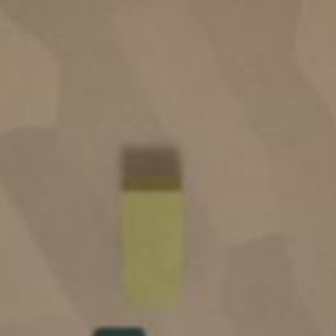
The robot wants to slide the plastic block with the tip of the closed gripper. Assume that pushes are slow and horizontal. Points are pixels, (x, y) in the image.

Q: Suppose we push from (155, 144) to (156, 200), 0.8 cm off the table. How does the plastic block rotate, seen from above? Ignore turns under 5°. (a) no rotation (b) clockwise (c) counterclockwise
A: a
